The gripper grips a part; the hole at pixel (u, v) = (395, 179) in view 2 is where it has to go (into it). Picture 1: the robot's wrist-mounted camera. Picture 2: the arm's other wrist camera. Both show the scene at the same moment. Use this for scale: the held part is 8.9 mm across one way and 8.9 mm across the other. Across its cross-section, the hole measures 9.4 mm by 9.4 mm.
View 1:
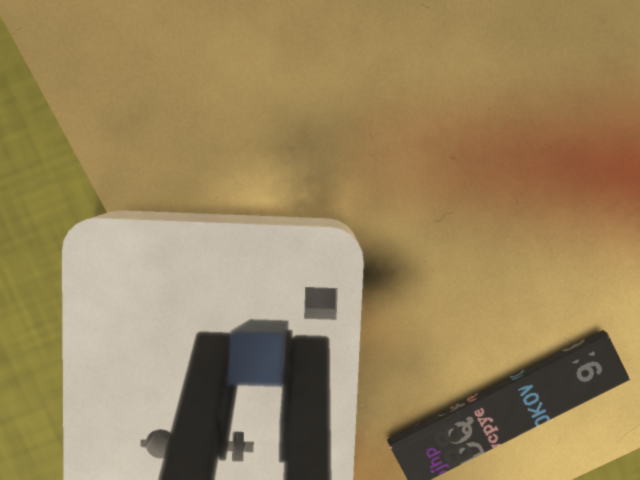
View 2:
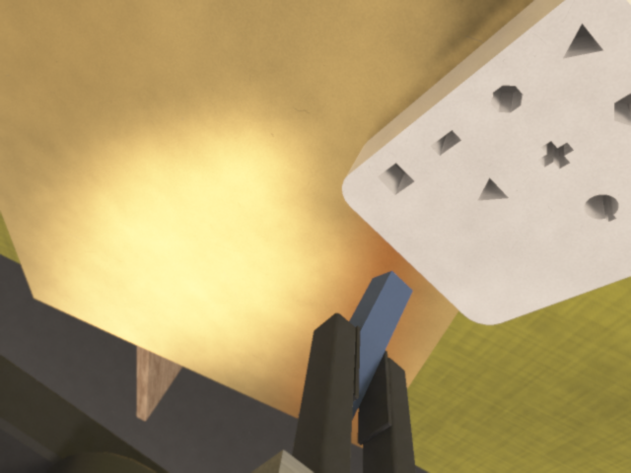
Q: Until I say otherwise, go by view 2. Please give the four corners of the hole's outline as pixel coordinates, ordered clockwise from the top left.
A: (377, 177), (396, 162), (414, 181), (395, 195)
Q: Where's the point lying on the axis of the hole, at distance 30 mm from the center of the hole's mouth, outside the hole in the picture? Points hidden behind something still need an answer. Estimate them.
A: (373, 231)
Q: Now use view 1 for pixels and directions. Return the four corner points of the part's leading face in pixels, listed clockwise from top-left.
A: (250, 319), (288, 320), (287, 359), (248, 357)
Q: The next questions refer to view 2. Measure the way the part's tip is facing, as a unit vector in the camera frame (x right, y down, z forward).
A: [0.46, -0.68, 0.56]
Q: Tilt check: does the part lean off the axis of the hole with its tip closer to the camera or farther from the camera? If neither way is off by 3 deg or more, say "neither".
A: closer
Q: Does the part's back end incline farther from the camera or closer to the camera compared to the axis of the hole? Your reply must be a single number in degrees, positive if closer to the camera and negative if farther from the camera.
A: -9.6
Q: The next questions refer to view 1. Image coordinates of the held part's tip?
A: (268, 339)
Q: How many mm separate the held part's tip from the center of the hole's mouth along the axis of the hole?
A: 41 mm
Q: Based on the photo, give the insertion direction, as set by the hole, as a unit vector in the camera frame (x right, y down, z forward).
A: [-0.01, -0.13, 0.99]
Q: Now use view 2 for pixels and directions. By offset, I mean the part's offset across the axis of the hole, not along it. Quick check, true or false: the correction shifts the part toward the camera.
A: True
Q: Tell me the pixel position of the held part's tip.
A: (392, 283)
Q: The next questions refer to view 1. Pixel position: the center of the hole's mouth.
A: (320, 303)
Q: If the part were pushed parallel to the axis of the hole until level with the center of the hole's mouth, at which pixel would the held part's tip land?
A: (277, 301)
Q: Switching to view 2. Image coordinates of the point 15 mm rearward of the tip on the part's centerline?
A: (372, 323)
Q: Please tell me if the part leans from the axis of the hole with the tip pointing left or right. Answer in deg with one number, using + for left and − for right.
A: -6.1
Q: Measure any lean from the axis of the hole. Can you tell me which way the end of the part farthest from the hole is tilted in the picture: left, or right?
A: Left
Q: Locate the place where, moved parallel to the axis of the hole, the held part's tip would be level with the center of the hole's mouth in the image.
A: (419, 204)
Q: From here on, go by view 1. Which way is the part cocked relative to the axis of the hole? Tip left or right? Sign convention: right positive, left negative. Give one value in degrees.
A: -1.0
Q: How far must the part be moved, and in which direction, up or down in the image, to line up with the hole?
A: 1 mm down
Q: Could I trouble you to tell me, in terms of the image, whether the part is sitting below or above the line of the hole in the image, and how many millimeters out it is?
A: Above, 1 mm
